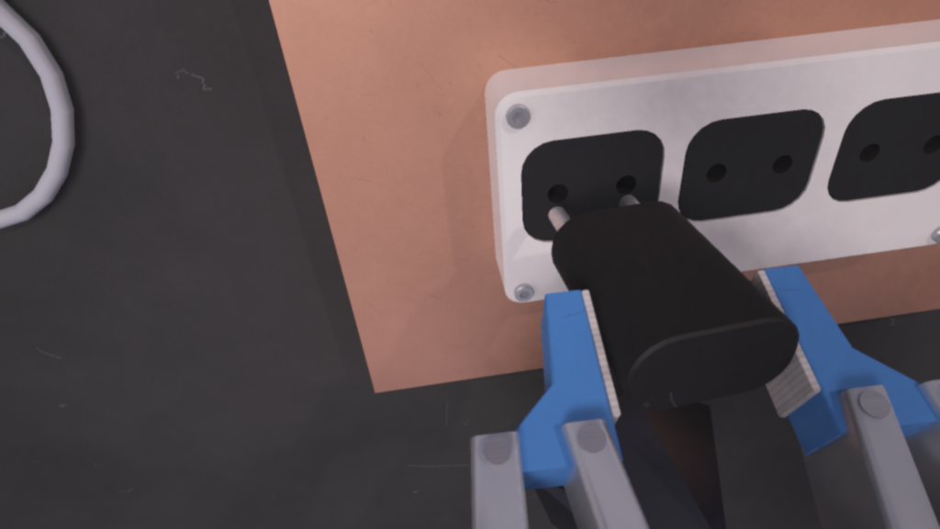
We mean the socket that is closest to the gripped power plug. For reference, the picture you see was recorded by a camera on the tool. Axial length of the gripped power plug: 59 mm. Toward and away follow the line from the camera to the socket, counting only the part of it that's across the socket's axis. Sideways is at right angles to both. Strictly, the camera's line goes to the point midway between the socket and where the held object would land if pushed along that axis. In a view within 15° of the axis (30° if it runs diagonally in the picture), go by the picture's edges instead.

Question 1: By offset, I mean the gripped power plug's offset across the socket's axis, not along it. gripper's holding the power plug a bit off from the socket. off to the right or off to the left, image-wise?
to the left
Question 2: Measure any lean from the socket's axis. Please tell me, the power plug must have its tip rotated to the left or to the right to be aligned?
To the right.
